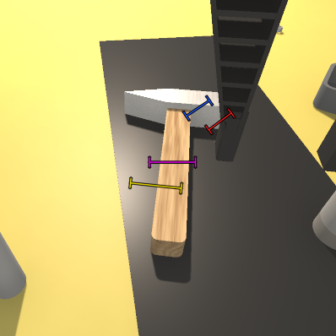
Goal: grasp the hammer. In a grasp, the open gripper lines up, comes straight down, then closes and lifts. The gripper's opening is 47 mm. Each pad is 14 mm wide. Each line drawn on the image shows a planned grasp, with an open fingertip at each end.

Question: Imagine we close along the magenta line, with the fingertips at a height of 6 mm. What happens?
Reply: It swings in the fingers, since they grip too far from its center of mass.
